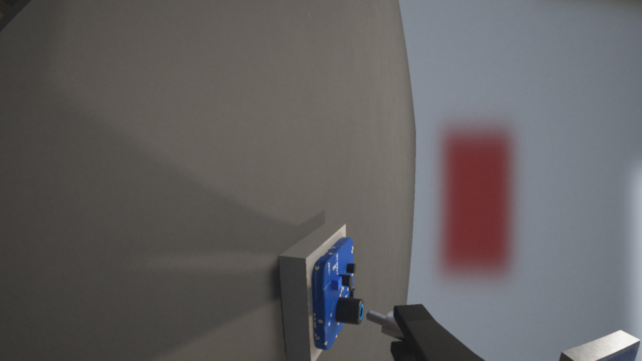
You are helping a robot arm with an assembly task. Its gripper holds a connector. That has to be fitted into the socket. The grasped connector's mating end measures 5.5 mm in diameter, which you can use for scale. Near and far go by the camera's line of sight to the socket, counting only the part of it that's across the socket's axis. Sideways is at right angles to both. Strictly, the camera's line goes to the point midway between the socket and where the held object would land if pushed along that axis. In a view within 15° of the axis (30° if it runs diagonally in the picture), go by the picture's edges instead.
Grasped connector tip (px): (367, 314)
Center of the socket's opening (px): (361, 312)
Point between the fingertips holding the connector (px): (406, 328)
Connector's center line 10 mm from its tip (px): (385, 321)
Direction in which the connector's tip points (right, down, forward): [-0.81, -0.19, 0.56]
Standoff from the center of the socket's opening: 3.4 mm
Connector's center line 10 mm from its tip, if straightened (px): (387, 316)
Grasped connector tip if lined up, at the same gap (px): (367, 312)
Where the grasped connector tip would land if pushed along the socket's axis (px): (361, 313)
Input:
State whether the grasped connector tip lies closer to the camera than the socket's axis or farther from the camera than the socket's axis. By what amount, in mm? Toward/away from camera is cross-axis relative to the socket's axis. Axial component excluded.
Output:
Hard to tell from this view: probably between 2.0 mm closer and 10.0 mm farther. I'd look again from closer, or from another side.
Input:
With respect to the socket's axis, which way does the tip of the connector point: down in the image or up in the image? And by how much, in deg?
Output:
16° up
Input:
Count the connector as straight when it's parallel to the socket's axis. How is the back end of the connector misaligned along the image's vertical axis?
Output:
Tilted down
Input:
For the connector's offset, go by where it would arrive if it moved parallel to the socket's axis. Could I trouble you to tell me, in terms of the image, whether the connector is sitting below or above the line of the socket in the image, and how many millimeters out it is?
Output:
Below, 0.9 mm
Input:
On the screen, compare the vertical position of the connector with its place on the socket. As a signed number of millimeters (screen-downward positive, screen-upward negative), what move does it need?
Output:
-0.9 mm
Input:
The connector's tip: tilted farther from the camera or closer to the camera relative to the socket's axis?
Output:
Farther
